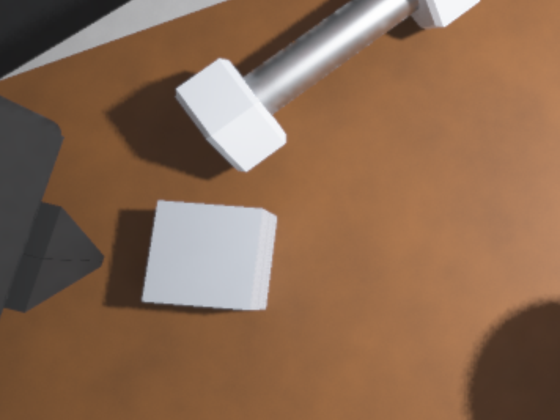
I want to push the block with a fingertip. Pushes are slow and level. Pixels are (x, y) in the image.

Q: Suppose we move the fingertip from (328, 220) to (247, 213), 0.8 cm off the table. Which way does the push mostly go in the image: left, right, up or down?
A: left

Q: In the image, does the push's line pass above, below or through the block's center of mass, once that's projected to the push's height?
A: Above it

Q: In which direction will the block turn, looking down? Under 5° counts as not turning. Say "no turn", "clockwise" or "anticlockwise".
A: anticlockwise
